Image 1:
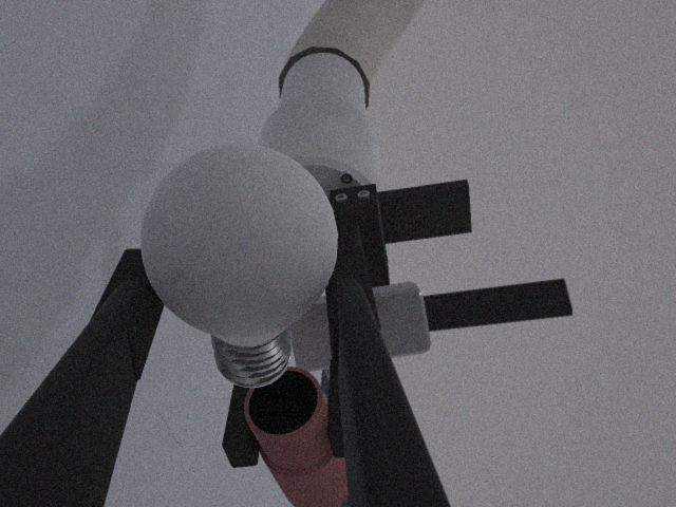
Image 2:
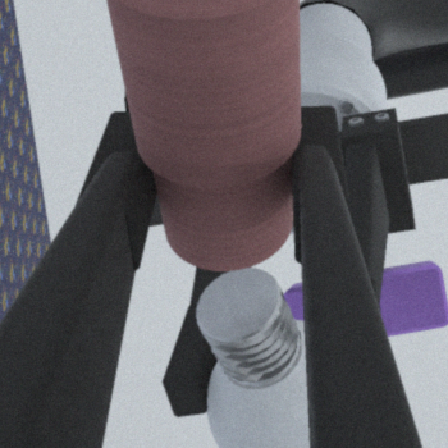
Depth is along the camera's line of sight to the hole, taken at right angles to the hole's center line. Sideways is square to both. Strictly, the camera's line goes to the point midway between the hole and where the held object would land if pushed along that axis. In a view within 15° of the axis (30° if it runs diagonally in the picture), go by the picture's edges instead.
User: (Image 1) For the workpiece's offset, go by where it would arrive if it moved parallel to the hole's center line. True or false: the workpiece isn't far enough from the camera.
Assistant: True
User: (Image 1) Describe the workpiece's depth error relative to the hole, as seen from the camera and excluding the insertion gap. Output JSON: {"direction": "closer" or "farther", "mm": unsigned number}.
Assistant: {"direction": "closer", "mm": 2.2}
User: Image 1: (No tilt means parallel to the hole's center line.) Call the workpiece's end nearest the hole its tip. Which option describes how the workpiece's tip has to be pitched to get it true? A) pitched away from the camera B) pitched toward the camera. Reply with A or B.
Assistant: B
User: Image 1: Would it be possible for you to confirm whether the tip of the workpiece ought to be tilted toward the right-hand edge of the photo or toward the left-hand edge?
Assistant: It ought to be tilted toward the right-hand edge.
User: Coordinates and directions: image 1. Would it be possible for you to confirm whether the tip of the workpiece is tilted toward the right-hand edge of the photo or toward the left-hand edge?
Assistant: It is tilted toward the left-hand edge.
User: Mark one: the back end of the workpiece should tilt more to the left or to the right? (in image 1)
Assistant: left
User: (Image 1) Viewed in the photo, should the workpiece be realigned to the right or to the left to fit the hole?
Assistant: Right
